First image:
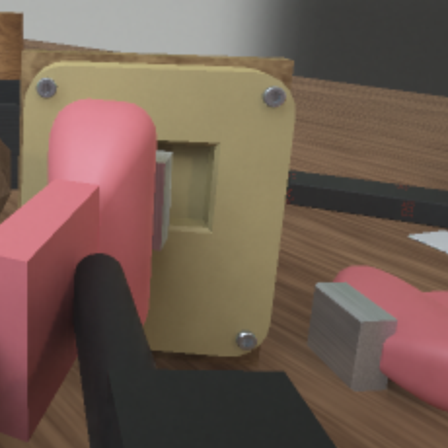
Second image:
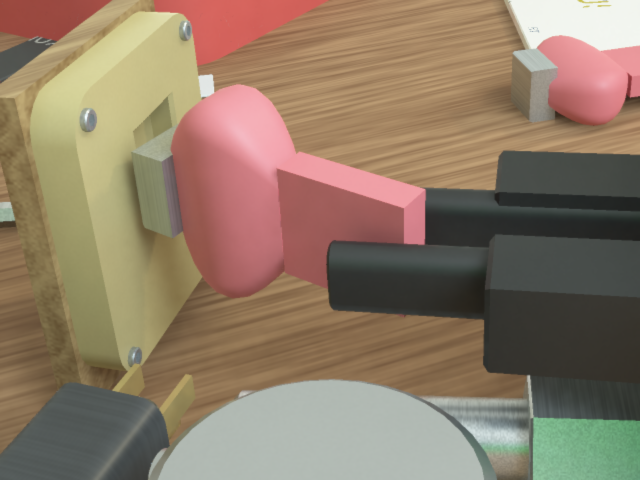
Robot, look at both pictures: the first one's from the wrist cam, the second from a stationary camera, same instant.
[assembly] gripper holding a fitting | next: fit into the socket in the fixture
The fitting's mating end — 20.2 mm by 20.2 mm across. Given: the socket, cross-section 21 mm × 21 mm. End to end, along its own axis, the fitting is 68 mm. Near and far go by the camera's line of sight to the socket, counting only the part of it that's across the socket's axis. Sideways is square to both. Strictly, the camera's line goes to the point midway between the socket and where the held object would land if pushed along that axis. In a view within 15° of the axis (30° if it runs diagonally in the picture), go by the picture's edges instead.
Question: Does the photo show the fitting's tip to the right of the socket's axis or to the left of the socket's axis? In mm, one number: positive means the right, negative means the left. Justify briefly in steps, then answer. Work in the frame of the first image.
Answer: Tip at (128, 187), socket at (168, 186)
Gap along the axis ≈ 5.9 mm
Pushed straight in, it lands at (126, 179)
Its miss has a component of 37.2 px to the left
Scale that way ≈ 4.12 px/mm
Offset = 37.2 / 4.12 = 9.0 mm
Final answer: -9.0
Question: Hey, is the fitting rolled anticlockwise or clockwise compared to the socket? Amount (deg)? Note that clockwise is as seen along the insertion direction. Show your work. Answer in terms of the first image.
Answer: Across its tip, its midline runs from (89, 181) to (169, 193)
Matched to the socket, that would run from (89, 180) to (169, 194)
So it's rolled about 1° anticlockwise
Final answer: anticlockwise, 1 degree
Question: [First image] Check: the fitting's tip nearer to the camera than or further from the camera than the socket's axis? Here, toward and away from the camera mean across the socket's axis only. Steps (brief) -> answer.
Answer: The first image: tip at (128, 187), socket at (168, 186)
The second image: tip at (165, 170), socket at (160, 153)
Let g be the gap along the axis, d the offset away from the first image's camera, and s the offset to the right in the first image
s ≈ -9.0 mm
In the first image it looks -3.3 mm out along the axis: 0.34 g + 0.94 d + 0.08 s = -3.3
In the second image it looks 1.4 mm out along the axis: 0.91 g + 0.32 d + 0.27 s = 1.4
Solving: g = 5.9 mm, d = -4.9 mm
Final answer: nearer
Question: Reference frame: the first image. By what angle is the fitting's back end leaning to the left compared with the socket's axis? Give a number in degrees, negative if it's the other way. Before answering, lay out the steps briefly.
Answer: Tip at (128, 187)
50 mm back along its center line: (49, 285)
If it were straight, that would be at (153, 291)
The difference has a component of 97.9 px to the left
At about 6.33 px/mm, that's 97.9 / 6.33 = 15.5 mm
Its back end leans asin(15.5 / 50) = 18° that way, so its tip points to the right
Final answer: +18
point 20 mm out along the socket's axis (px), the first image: (181, 216)
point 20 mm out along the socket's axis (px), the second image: (236, 159)
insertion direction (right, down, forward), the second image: [-0.96, -0.10, 0.27]
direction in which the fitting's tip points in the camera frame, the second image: [-0.82, -0.29, 0.50]
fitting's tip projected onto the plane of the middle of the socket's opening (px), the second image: (142, 168)
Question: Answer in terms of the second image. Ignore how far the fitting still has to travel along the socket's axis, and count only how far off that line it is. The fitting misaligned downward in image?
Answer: Yes
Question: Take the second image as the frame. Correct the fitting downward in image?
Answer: No
